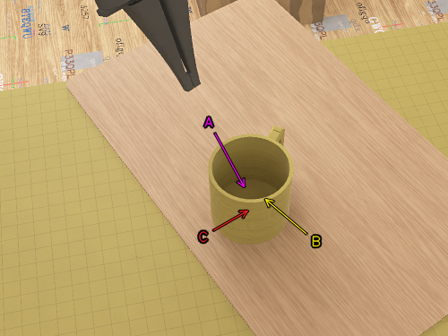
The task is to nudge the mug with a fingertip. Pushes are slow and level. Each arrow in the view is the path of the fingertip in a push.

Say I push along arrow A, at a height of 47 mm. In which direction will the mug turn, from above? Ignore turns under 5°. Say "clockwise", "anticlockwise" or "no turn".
anticlockwise
